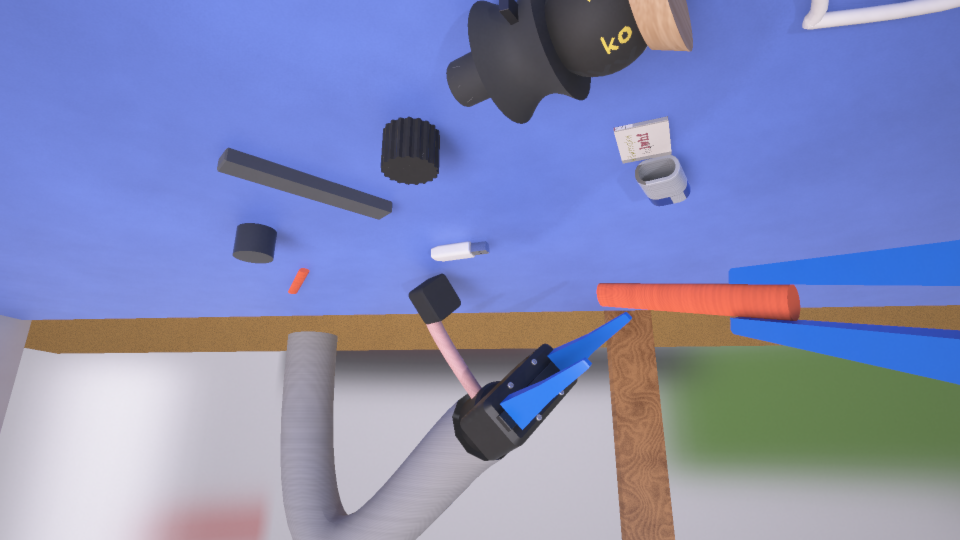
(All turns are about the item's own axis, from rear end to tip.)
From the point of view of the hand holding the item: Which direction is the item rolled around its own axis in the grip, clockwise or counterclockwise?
Counterclockwise
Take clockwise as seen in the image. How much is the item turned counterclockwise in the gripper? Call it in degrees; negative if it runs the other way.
+7
